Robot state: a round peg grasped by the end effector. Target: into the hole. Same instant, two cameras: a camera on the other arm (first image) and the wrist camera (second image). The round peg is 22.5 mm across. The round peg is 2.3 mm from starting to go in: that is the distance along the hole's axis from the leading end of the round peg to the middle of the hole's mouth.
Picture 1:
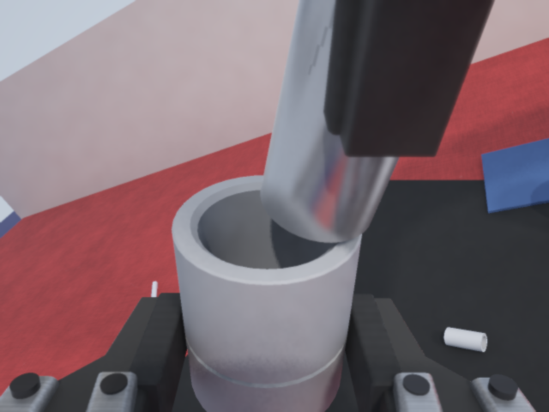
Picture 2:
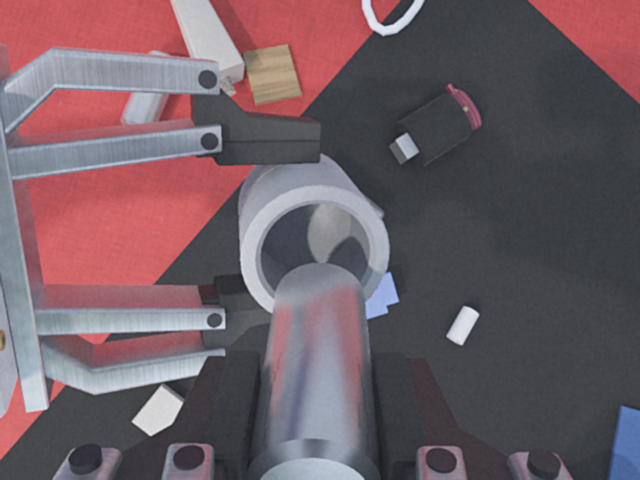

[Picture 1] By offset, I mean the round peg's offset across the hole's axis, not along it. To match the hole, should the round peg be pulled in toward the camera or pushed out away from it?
Pulled in
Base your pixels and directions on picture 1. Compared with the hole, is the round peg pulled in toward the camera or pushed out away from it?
Pushed out
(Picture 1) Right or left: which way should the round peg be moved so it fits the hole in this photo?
left
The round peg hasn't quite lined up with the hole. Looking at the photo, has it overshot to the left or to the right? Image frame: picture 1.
It has overshot to the right.
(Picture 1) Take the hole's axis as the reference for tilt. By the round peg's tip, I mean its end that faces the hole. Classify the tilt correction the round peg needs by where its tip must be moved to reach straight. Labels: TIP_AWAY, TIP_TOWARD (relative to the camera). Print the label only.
TIP_TOWARD
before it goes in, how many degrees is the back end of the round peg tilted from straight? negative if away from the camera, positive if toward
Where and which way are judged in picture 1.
+9°
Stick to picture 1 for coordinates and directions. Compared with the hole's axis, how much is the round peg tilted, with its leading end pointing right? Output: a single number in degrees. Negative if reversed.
-10
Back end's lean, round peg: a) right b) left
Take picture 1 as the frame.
a
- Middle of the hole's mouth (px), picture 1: (267, 219)
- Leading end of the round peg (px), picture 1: (314, 207)
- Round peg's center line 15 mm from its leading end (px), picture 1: (333, 146)
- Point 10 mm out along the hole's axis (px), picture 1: (267, 175)
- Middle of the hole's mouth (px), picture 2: (316, 258)
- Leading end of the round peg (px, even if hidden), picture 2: (320, 296)
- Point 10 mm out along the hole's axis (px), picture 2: (323, 275)
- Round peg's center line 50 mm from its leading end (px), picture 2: (313, 469)
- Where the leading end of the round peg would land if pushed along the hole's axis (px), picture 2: (318, 292)
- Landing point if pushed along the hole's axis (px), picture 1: (313, 217)
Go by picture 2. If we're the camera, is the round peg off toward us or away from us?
away from us
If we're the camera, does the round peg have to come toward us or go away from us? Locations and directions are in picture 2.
toward us
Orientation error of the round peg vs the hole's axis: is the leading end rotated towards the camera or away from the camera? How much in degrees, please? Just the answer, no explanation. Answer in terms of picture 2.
Towards, 5 degrees
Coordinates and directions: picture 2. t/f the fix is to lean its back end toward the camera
true
